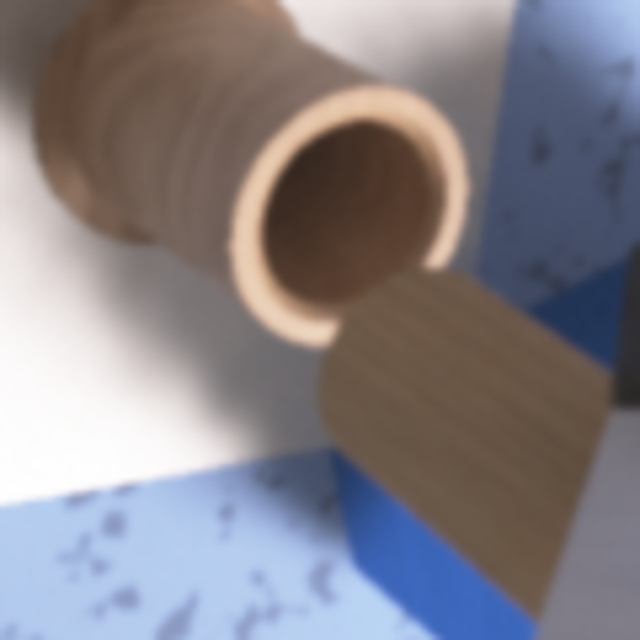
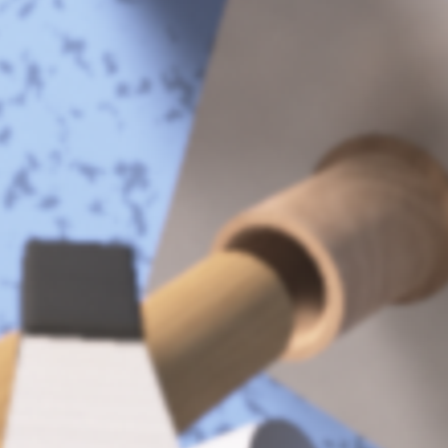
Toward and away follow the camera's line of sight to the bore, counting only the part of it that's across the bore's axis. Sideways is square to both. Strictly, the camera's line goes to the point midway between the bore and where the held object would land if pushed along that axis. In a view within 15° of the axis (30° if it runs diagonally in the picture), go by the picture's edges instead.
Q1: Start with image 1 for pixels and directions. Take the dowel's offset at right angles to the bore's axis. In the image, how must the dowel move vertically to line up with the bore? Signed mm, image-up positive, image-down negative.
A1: +5.3 mm
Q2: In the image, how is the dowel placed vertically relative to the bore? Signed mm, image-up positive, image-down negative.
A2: -5.3 mm
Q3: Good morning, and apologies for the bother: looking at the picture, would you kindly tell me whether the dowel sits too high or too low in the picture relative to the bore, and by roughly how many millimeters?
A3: Too low, by 5.3 mm
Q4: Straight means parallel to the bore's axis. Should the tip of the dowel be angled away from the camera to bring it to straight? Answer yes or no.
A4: no
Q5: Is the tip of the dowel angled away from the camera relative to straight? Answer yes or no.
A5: yes
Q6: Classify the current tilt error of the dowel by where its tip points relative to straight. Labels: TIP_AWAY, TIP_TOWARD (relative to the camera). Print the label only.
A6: TIP_AWAY
